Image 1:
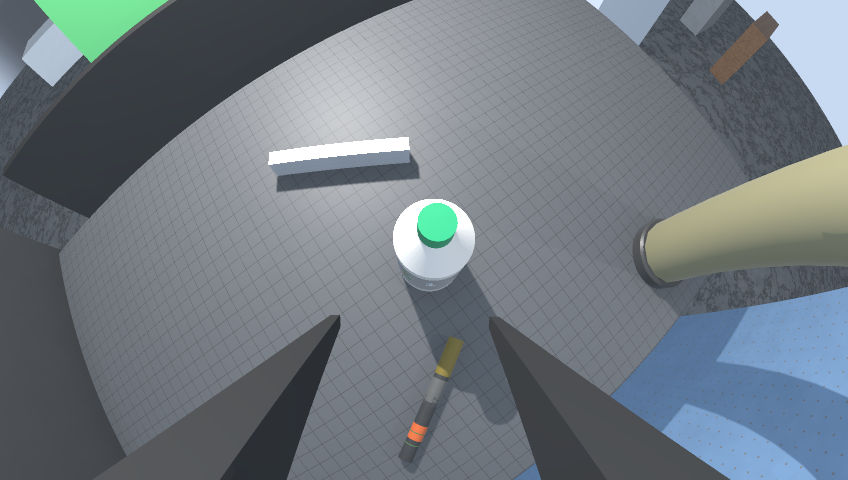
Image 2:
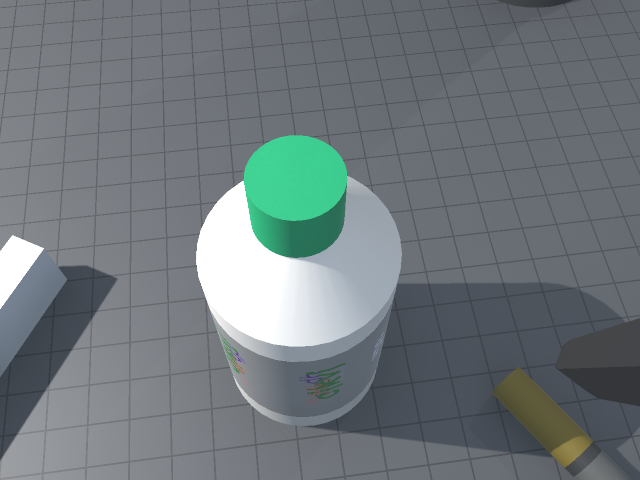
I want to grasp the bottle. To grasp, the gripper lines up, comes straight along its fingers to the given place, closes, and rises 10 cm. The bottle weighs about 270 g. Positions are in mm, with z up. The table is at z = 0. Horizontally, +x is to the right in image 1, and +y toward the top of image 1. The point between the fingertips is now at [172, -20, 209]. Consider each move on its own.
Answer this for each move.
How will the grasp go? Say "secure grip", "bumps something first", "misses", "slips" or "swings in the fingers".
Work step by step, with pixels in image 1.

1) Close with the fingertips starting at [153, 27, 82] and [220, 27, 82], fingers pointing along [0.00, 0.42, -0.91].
Open fingertips: [392, 267] and [472, 268]
Their height above the table: 82 mm
Way in: clear.
The fingers overlap it by 19 mm from their tips.
They meet a corner or a slope.
That's too steep for friction to hold.
Answer: slips

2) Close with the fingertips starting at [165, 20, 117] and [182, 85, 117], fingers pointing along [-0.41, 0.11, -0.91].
Open fingertips: [405, 268] and [429, 185]
Their height above the table: 117 mm
Way in: clear.
The fingers overlap it by 23 mm from their tips.
Width at the pads: 27 mm
Once gripped, the pads press on it head-on.
Weight: about 270 g
Center of mass: [431, 248]
The pads can hold that.
Answer: secure grip

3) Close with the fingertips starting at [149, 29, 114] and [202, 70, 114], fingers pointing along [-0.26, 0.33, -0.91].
Open fingertips: [384, 257] and [454, 205]
Their height above the table: 114 mm
Way in: clear.
The fingers overlap it by 27 mm from their tips.
Width at the pads: 30 mm
Once gripped, the pads press on it about 25° from head-on.
Weight: about 270 g
Center of mass: [431, 248]
The pads can hold that.
Answer: secure grip
